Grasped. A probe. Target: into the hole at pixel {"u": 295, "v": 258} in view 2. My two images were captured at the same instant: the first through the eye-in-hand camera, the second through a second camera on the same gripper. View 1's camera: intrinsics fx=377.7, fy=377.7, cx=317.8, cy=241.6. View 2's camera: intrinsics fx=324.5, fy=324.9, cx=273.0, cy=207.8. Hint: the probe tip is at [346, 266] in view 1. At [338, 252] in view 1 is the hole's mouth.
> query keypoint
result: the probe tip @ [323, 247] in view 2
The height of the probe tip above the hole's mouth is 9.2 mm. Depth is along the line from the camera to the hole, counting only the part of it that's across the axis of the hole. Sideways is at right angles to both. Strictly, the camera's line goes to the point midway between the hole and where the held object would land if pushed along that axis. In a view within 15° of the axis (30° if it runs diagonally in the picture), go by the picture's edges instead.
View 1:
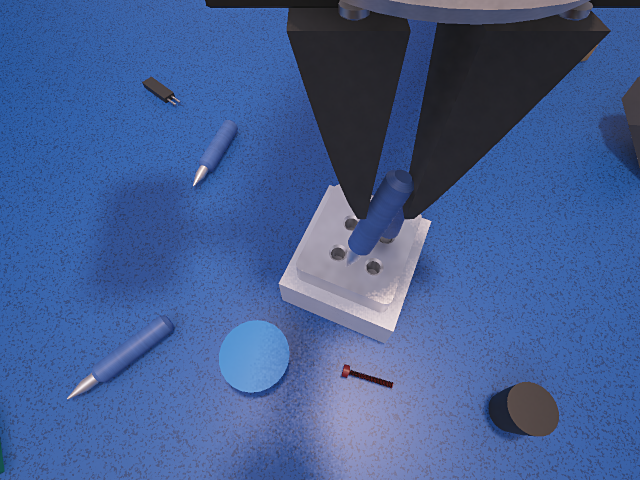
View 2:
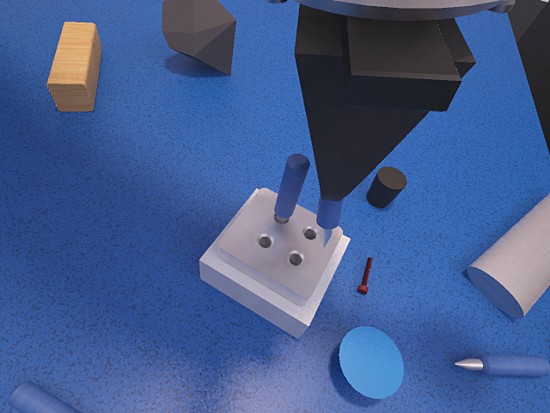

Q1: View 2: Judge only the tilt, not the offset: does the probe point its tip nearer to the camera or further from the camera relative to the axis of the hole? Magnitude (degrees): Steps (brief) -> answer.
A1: If it were straight, the probe would be seen about 34° from end-on
It's seen about 46° from end-on
Its back end leans 46 - 34 = 12° further from the camera, so its tip points nearer to the camera
=> 12 deg nearer

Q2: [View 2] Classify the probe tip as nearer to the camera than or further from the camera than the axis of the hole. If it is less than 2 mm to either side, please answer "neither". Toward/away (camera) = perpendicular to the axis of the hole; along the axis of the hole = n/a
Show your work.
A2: View 2: tip at [323, 247], hole at [295, 258]
View 1: tip at [346, 266], hole at [338, 252]
Let g be the gap along the axis, d the offset away from view 2's camera, and s the offset to the right in view 2
s ≈ 8.9 mm
In view 2 it looks 9.6 mm out along the axis: 0.5 g + 0.87 d - 0.05 s = 9.6
In view 1 it looks -5.1 mm out along the axis: 0.44 g - 0.22 d - 0.87 s = -5.1
Solving: g = 9.2 mm, d = 6.3 mm
=> Further

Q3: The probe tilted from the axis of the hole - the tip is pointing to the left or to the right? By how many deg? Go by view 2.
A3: 14 deg right
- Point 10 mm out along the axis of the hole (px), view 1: [339, 242]
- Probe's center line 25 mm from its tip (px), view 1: [369, 230]
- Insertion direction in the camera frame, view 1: [-0.01, 0.46, 0.89]
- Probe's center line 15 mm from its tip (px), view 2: [327, 222]
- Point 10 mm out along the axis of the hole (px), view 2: [300, 248]
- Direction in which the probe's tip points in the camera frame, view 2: [-0.03, 0.79, 0.62]
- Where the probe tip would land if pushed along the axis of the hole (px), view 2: [317, 256]
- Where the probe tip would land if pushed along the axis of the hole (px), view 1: [344, 275]
